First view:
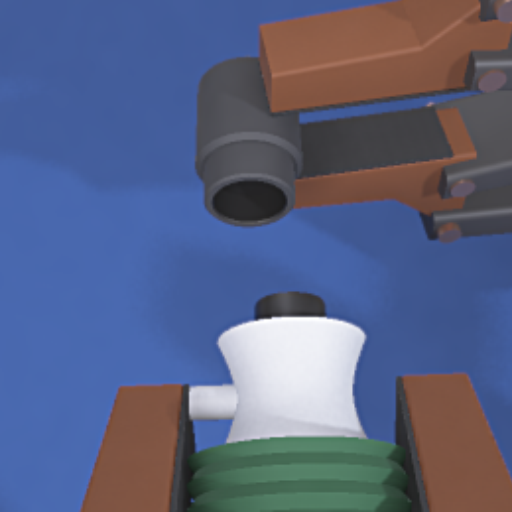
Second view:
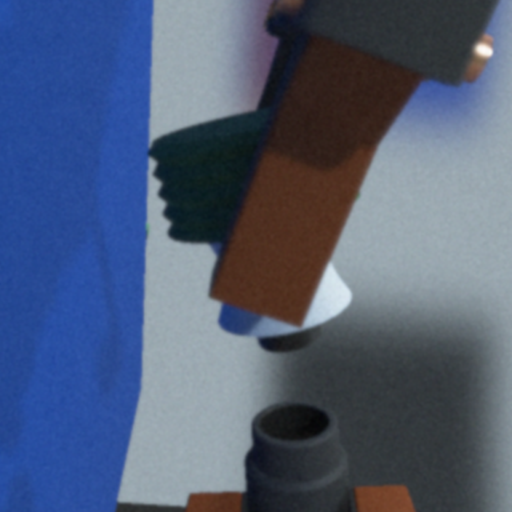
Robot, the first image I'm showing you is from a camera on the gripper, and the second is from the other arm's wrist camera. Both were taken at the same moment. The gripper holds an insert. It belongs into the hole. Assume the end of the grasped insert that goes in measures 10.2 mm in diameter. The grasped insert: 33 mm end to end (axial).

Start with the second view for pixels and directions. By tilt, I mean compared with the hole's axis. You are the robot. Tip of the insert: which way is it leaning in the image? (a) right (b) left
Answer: a
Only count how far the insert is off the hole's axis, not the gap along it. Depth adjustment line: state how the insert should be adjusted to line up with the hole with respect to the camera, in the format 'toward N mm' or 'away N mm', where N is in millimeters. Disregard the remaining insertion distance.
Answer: away 5 mm
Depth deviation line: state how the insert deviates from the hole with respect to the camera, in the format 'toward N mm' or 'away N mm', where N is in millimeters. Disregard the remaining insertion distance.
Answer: toward 5 mm
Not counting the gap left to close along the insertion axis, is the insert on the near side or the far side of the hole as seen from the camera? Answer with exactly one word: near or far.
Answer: near
